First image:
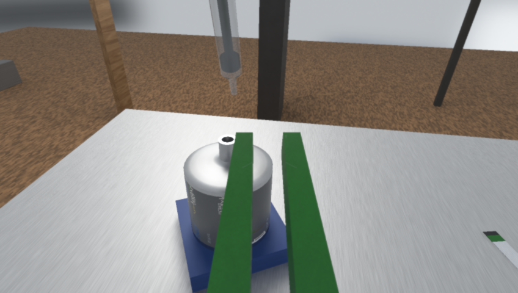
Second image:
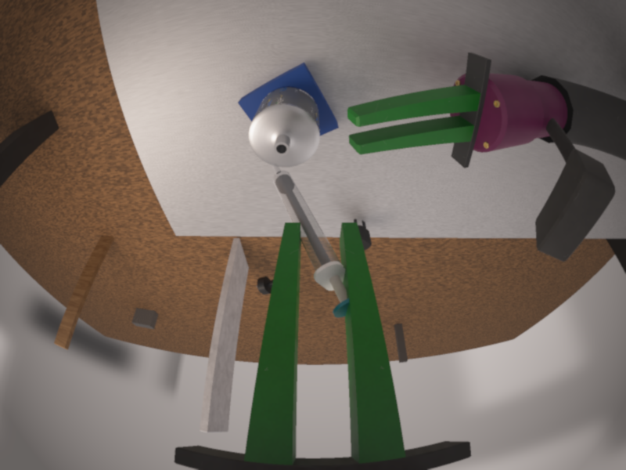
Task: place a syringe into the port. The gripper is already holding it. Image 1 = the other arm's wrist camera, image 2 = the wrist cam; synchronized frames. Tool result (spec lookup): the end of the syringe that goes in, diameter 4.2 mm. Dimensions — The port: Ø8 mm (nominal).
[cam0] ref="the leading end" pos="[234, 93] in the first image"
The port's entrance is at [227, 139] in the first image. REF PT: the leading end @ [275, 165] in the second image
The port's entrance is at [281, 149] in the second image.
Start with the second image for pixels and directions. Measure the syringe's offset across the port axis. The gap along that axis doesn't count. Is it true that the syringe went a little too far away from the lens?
No
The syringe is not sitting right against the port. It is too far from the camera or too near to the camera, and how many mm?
Too near to the camera, by 4 mm.
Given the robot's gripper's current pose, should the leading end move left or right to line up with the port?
right
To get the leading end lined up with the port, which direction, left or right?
right
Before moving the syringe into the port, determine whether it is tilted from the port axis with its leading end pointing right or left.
left
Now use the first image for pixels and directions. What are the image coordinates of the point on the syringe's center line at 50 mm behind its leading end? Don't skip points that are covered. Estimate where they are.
[223, 6]
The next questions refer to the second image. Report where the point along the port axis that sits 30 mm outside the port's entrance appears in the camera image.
[277, 171]
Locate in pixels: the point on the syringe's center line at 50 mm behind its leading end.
[301, 216]
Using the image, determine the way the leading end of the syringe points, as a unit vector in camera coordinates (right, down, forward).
[-0.37, -0.70, 0.62]
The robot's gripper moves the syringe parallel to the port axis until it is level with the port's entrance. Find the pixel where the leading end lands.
[279, 143]
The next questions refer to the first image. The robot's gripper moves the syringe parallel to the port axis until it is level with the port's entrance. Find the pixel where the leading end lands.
[235, 139]
